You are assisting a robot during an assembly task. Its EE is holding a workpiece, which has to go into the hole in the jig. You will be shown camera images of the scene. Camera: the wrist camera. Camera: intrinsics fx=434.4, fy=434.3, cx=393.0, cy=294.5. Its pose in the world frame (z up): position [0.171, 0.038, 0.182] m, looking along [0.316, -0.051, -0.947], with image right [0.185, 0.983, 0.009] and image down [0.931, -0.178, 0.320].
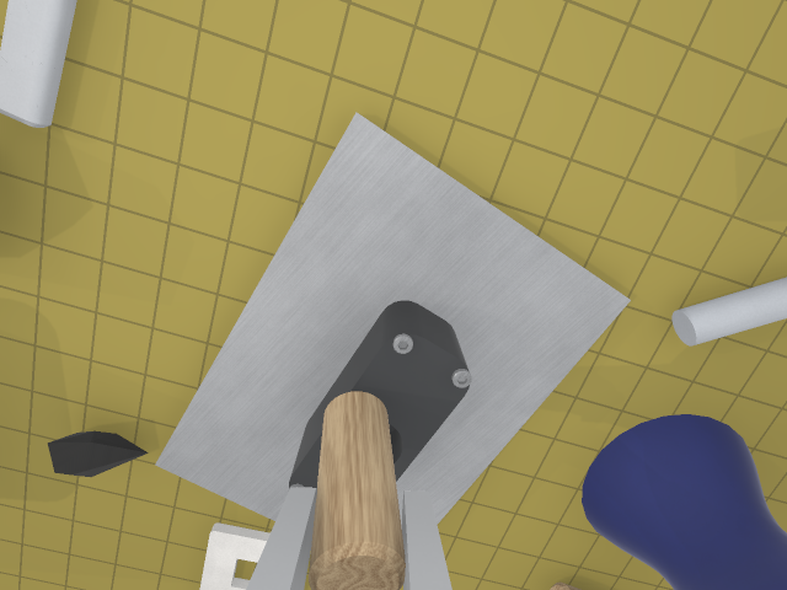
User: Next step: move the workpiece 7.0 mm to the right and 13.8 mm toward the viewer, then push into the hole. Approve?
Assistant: No. That move goes the wrong way. Swing the workpiece's rear end 5° to the left and 3° toward the viewer, pivoting on its tip. Shift the workpiece 7.0 mm to the right and 13.8 mm away from the viewer. Then guide it straight in.

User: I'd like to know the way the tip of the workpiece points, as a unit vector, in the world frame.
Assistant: [-0.07, -0.07, -1.00]

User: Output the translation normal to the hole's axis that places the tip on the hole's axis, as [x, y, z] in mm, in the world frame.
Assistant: [15.2, 2.8, 0.0]

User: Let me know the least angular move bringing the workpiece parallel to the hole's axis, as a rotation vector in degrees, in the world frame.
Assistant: [4, -4, 0]

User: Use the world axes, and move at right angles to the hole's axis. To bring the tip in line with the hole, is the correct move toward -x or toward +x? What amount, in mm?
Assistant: 15.2 mm +x

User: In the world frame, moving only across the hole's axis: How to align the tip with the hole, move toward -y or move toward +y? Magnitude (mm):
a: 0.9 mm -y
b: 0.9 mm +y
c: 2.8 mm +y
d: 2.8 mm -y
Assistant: c

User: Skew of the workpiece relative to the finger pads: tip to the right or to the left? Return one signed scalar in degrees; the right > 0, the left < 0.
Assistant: -5

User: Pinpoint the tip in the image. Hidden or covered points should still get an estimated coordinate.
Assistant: [355, 414]

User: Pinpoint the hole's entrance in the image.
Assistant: [371, 445]

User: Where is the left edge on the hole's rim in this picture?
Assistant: [340, 443]

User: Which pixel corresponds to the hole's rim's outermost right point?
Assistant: [402, 448]

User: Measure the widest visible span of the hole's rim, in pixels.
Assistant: 62

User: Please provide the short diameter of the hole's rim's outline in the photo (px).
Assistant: 52

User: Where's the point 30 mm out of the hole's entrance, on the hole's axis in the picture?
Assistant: [368, 507]

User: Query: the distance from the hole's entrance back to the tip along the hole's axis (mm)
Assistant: 1.1

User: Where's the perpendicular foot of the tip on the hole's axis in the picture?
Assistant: [371, 447]

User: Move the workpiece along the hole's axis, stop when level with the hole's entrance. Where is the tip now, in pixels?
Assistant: [356, 413]

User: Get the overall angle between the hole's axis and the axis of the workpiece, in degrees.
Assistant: 6
